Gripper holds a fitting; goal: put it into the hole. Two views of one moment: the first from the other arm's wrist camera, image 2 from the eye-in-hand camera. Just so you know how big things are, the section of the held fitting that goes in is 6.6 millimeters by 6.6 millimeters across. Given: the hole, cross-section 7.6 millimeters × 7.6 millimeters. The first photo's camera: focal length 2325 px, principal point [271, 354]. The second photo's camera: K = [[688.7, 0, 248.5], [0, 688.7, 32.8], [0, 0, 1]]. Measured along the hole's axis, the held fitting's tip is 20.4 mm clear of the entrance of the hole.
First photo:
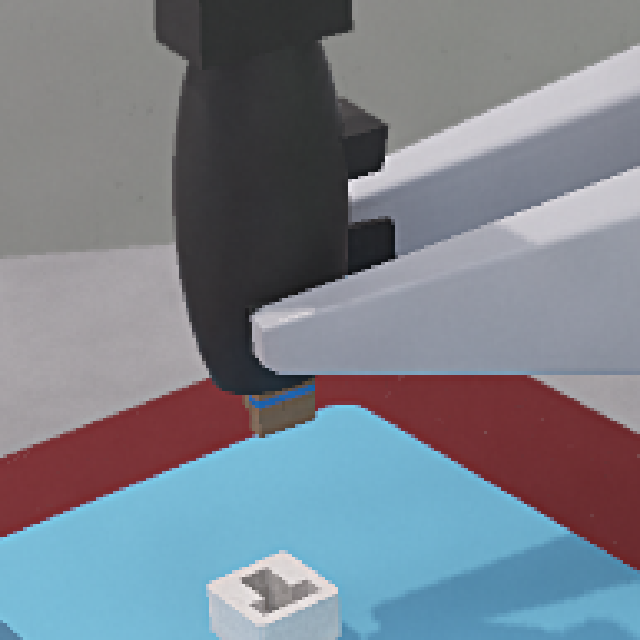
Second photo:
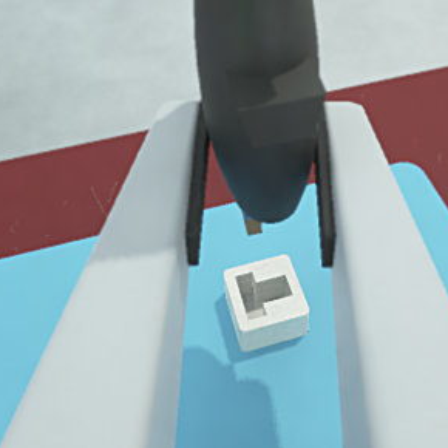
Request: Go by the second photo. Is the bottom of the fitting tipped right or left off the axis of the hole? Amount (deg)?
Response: 2° right
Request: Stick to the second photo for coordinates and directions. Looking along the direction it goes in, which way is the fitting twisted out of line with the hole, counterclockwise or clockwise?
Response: It's twisted 5° clockwise out of line.
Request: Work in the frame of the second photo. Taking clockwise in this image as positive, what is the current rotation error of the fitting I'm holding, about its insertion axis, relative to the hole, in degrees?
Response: +5°
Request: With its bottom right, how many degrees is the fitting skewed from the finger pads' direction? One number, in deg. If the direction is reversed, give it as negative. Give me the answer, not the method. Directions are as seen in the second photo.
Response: 3
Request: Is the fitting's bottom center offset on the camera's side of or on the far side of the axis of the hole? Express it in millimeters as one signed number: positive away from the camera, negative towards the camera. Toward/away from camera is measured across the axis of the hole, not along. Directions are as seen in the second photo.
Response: -1.4
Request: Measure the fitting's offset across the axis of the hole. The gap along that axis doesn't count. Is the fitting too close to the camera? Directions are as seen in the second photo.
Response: Yes.
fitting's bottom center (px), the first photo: [271, 416]
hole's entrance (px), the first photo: [272, 587]
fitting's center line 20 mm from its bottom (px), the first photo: [263, 242]
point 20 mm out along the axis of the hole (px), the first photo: [259, 424]
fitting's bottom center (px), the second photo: [267, 211]
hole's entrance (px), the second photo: [265, 291]
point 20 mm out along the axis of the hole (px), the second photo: [264, 204]
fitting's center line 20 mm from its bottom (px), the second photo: [259, 99]
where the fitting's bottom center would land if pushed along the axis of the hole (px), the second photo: [267, 299]
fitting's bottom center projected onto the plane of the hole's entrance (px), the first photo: [284, 583]
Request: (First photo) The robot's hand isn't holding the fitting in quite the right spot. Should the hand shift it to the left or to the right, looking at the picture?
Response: It should shift it to the left.
